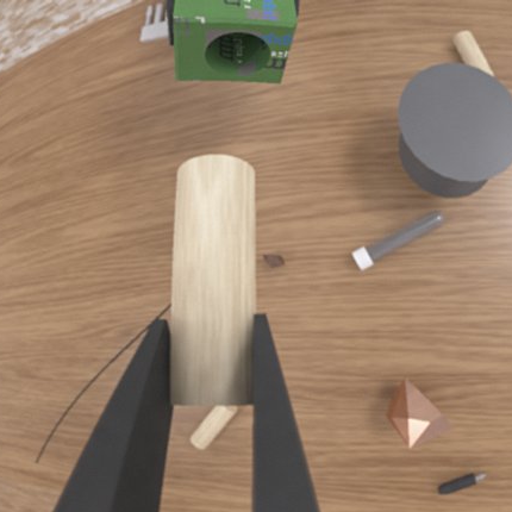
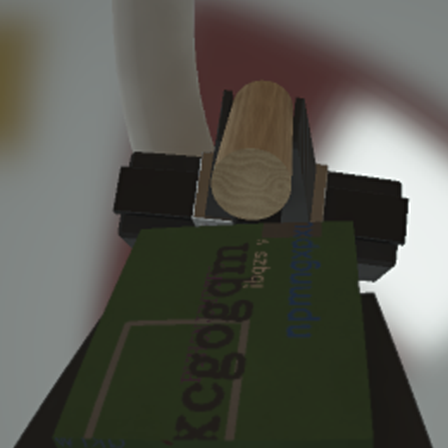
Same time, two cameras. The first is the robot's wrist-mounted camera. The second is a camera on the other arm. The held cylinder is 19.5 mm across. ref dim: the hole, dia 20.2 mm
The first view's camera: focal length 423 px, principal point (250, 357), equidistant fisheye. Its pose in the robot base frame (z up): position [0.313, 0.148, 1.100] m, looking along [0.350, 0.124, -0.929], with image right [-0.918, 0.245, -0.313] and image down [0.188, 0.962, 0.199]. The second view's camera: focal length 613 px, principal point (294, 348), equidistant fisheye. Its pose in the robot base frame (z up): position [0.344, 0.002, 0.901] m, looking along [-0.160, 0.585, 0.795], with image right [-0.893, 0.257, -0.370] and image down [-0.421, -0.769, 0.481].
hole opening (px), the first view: (237, 55)
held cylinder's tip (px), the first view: (216, 174)
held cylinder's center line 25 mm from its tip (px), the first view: (214, 267)
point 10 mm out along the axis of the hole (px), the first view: (238, 76)
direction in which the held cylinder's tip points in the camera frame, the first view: [0.00, -1.00, 0.08]
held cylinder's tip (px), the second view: (251, 185)
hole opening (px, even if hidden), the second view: (262, 289)
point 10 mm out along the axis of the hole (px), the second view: (266, 259)
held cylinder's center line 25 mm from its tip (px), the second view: (256, 145)
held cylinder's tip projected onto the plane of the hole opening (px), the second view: (228, 296)
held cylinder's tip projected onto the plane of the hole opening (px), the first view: (217, 51)
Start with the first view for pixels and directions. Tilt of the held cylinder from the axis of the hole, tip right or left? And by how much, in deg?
1 degree right
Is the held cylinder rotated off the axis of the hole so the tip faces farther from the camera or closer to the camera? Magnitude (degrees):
1 degree closer
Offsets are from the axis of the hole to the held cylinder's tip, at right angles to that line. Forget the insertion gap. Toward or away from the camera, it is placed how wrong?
Too much toward the camera
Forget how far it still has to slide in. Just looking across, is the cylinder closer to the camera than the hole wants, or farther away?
closer
